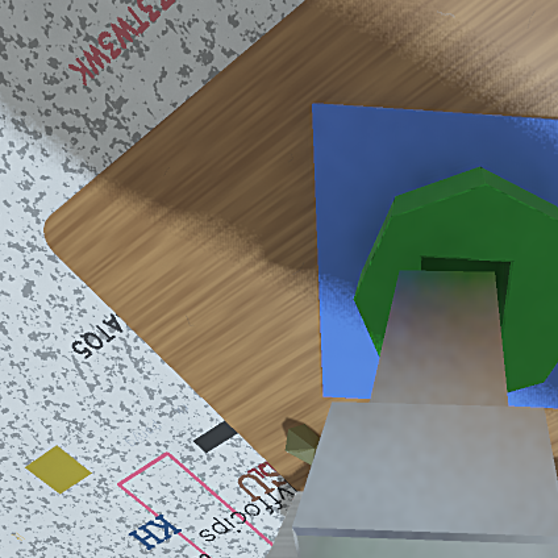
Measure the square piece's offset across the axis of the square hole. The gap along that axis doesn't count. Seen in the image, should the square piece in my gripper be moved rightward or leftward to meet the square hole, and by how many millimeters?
Rightward, 7.0 mm

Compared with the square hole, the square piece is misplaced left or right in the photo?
Left

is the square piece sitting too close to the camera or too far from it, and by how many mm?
too close to the camera, 6.0 mm

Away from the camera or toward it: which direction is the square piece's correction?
Away from the camera.

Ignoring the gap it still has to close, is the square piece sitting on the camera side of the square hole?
Yes

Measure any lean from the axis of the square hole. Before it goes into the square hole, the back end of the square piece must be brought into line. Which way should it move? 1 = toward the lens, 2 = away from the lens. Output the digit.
1

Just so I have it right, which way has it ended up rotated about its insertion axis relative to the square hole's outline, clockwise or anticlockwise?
Anticlockwise

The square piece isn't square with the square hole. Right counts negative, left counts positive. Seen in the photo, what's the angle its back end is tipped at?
3°
